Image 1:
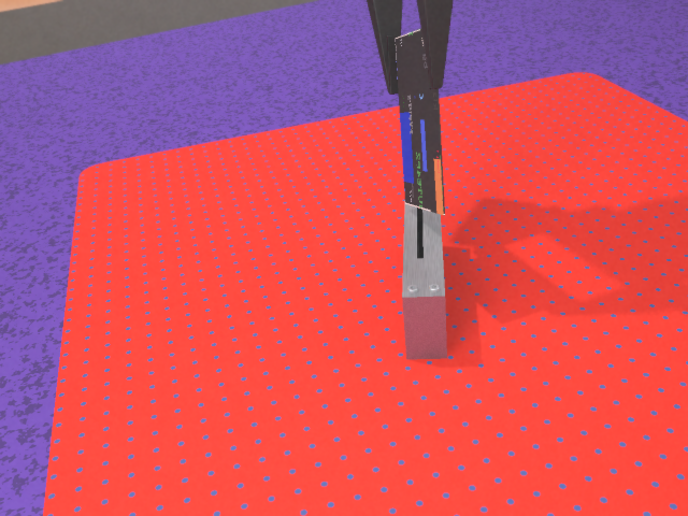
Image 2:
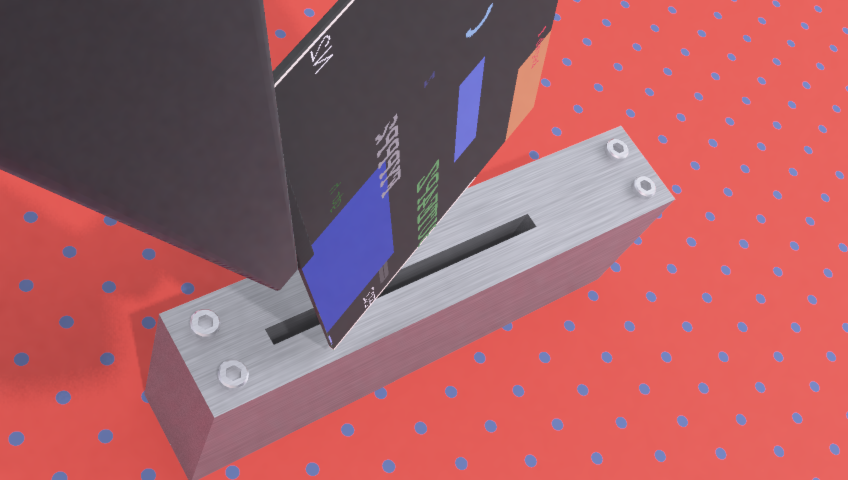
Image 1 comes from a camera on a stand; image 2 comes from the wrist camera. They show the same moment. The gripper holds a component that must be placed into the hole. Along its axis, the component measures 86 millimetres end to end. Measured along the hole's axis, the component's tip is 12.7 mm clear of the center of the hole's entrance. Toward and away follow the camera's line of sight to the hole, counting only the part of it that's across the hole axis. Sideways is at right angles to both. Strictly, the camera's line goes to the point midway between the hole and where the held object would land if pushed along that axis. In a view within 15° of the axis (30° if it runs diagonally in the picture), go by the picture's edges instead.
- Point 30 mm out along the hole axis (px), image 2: (467, 183)
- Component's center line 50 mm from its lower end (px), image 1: (418, 107)
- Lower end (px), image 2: (435, 222)
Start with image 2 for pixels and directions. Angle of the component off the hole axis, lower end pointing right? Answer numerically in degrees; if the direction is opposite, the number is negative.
+9
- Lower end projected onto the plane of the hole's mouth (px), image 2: (413, 258)
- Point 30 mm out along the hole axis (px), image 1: (417, 176)
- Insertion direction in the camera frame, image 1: [0.10, 0.85, 0.52]
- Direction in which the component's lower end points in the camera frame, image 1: [0.08, 0.98, 0.20]
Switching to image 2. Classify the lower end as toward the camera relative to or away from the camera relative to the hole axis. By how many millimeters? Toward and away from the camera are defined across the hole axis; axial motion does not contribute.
Away, 3 mm
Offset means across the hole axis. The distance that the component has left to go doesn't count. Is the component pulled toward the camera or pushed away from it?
pushed
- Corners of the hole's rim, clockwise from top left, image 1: (416, 203), (422, 203), (423, 258), (417, 258)
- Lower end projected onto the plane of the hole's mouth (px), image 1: (424, 231)
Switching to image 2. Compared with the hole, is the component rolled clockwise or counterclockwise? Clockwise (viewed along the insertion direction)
Counterclockwise
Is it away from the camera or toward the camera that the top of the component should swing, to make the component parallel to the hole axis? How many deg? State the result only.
Away, 18°
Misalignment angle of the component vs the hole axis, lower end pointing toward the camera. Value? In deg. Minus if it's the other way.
-18
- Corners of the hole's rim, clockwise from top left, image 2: (264, 329), (527, 213), (536, 226), (273, 345)
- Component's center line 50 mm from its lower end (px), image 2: (440, 82)
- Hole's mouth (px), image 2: (410, 274)
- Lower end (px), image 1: (423, 209)
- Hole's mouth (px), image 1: (420, 229)
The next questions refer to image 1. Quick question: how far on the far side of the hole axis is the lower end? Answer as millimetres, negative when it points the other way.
-2
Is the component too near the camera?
Yes
